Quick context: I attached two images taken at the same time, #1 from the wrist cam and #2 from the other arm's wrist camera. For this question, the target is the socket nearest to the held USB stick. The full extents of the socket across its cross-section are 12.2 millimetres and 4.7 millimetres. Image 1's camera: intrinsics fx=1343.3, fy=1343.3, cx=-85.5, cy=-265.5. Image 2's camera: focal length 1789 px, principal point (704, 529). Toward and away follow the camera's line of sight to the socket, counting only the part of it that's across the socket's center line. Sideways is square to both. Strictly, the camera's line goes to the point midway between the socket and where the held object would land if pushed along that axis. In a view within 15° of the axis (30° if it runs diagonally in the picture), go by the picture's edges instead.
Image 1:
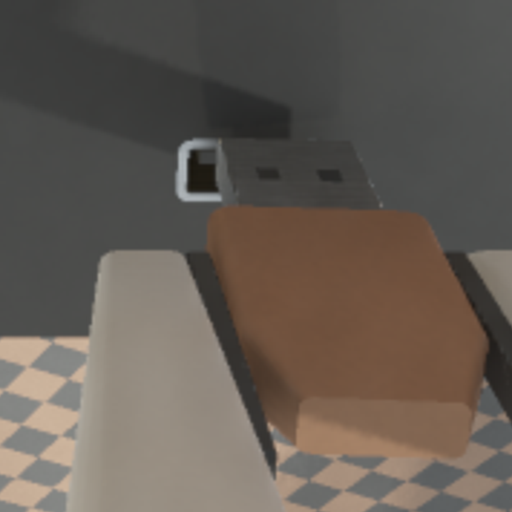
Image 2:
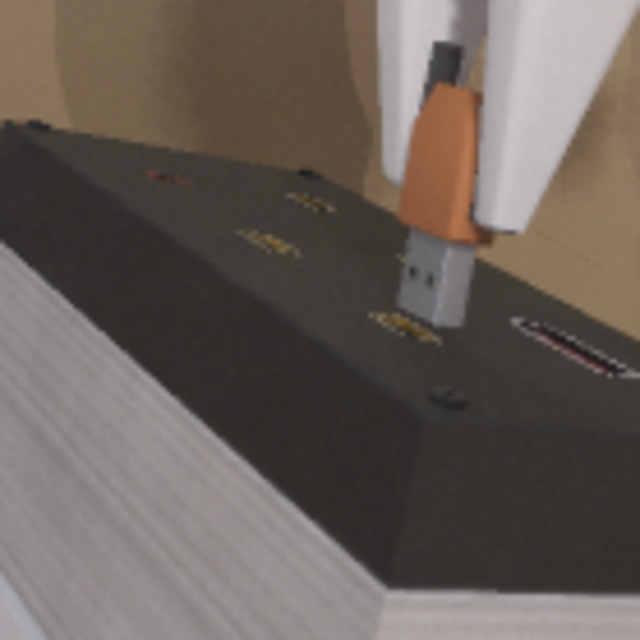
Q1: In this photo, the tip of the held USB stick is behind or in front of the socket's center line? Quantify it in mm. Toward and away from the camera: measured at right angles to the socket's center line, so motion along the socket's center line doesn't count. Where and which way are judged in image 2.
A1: in front, 0.6 mm
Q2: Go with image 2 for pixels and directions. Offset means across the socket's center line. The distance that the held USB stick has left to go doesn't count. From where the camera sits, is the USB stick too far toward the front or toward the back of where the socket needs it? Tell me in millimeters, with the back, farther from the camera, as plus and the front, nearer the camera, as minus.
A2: -0.6 mm
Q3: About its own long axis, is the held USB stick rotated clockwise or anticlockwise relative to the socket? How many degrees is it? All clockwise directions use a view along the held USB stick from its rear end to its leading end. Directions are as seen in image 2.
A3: 0°
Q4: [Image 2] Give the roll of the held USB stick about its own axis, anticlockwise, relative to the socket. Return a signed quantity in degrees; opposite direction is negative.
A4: 0
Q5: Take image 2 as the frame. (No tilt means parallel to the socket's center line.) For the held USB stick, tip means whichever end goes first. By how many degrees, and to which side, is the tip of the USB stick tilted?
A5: 2° to the right
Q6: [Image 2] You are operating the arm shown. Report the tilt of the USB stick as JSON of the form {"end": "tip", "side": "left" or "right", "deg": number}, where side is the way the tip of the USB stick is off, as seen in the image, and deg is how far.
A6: {"end": "tip", "side": "right", "deg": 2}
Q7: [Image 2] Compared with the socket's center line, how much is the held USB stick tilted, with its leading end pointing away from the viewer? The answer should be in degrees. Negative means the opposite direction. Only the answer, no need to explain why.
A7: -2
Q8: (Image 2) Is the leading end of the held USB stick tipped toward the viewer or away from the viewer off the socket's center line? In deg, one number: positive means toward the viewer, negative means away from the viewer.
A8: 2
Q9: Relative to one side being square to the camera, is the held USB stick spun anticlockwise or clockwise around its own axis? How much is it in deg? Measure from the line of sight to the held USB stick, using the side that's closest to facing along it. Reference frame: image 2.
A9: anticlockwise, 28°
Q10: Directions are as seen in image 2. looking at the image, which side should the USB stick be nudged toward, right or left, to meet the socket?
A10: left
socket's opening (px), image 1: (252, 170)
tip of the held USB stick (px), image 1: (283, 159)
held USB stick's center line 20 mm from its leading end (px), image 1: (338, 309)
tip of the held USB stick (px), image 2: (429, 318)
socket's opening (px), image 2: (403, 327)
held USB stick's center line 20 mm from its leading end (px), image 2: (453, 176)
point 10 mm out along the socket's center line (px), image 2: (418, 258)
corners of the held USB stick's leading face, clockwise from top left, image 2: (396, 307), (424, 310), (462, 329), (434, 326)
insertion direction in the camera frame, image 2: [-0.25, 0.93, 0.26]
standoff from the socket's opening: 2.2 mm
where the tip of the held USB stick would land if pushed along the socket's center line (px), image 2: (425, 333)
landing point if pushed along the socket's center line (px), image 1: (276, 146)
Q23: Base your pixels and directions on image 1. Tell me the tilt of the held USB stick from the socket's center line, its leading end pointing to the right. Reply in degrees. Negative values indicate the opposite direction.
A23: 3
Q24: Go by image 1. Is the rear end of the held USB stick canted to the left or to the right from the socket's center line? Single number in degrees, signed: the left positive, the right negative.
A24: 3
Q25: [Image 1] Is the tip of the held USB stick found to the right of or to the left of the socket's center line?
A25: right
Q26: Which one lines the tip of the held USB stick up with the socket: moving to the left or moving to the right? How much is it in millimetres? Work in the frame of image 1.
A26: left, 2.9 mm
